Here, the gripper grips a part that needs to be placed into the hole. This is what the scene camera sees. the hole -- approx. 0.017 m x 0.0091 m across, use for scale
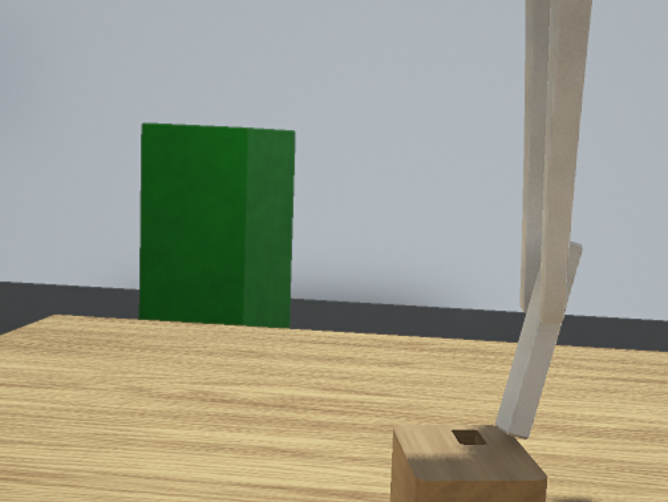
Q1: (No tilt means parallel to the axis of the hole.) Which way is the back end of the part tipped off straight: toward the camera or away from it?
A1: The back end is tipped away from the camera.
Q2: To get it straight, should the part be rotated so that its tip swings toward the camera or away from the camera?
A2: Away from the camera
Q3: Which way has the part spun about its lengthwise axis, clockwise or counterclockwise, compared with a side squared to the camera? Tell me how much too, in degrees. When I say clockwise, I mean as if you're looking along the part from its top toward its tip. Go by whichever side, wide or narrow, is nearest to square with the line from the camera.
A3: Counterclockwise, 19 degrees
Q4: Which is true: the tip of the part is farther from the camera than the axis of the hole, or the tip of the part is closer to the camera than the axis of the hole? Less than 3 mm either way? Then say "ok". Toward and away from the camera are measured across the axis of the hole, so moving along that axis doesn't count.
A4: ok
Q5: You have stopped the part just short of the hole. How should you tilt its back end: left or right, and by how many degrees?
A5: Left, 13°
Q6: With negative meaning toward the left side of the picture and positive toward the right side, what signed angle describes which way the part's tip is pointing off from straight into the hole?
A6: -13°
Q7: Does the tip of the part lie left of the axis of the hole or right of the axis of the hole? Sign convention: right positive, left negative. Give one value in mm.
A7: 13.7
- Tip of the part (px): [510, 433]
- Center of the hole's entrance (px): [468, 436]
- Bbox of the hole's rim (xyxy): [450, 429, 487, 444]
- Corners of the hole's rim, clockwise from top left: [450, 429], [476, 429], [487, 444], [460, 444]
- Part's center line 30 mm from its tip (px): [536, 345]
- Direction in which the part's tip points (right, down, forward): [-0.28, 0.96, -0.01]
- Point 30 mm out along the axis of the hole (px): [473, 347]
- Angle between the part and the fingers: 16 degrees
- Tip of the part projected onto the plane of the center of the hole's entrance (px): [510, 440]
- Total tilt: 16 degrees
